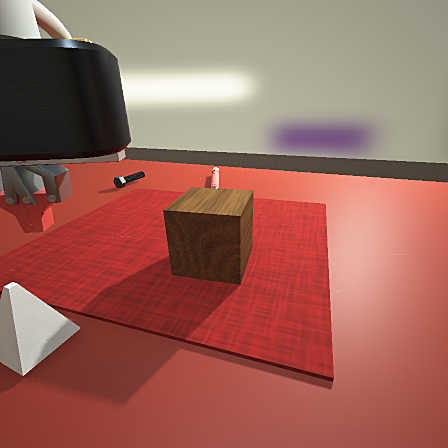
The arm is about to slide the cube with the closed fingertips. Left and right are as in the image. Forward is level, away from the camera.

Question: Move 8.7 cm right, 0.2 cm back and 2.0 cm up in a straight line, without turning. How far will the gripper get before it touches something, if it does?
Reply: All the way
